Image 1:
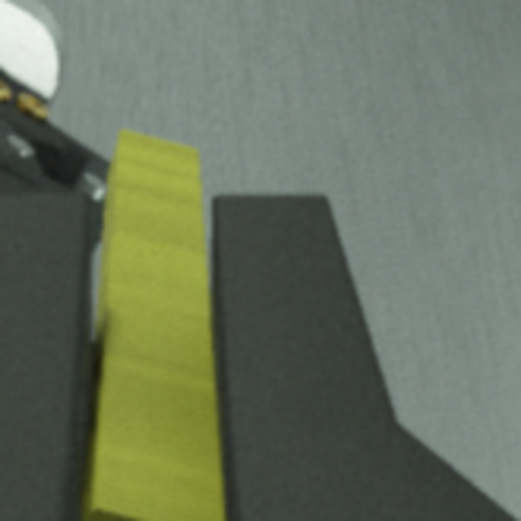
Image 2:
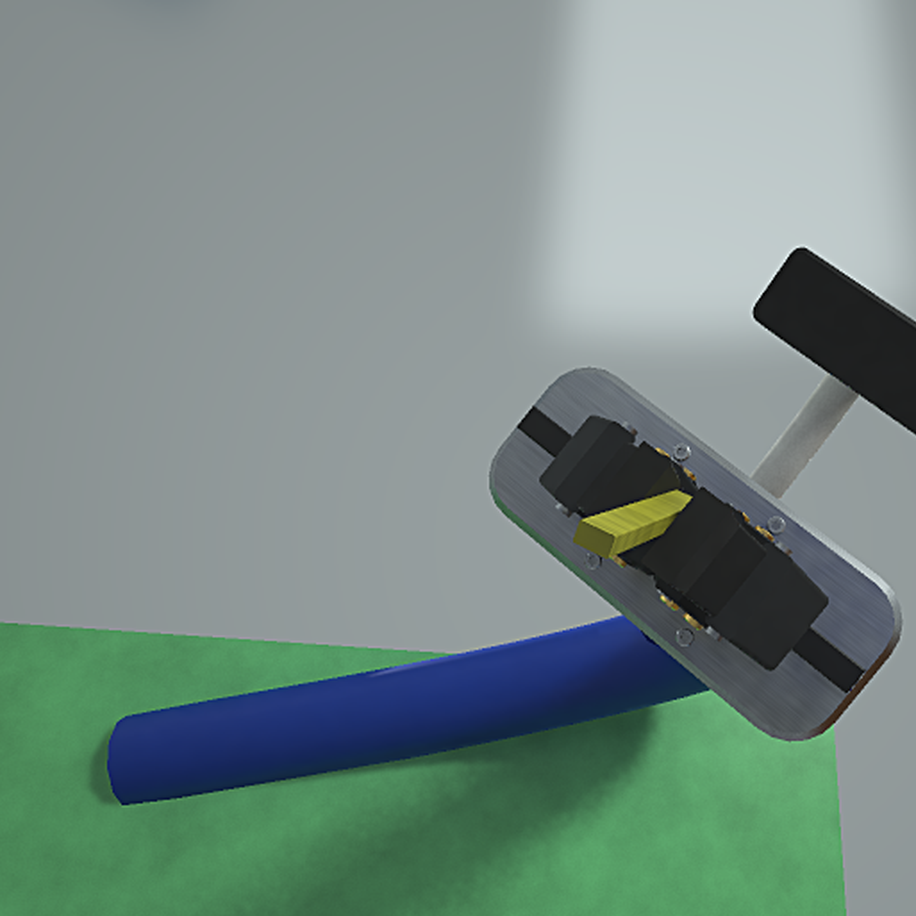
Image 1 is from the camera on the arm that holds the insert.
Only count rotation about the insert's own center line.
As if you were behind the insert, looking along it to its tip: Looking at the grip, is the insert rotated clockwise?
yes

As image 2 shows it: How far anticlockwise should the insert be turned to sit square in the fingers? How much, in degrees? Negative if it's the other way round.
-14
